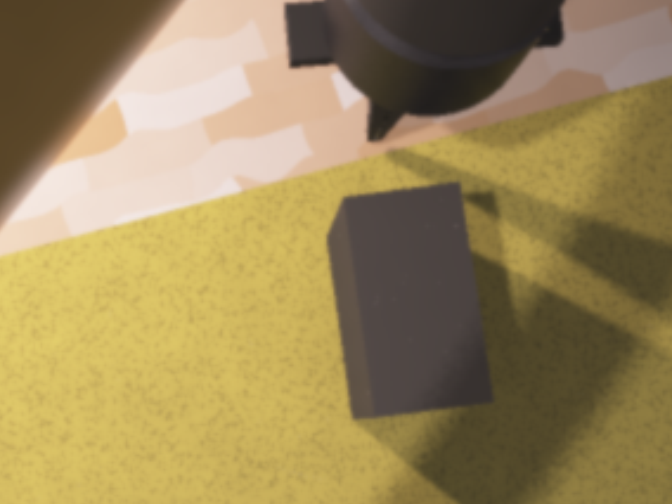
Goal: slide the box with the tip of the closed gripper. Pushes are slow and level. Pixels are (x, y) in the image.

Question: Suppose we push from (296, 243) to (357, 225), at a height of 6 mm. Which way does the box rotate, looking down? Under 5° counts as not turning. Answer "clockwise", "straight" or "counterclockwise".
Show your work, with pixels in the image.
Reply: In the image, it goes mostly right.
The center of mass is at (401, 311). Projected to the push's height, it's at (389, 319).
The push's line passes above the center of mass.
Pushing right, above the center of mass, turns it clockwise.
Answer: clockwise
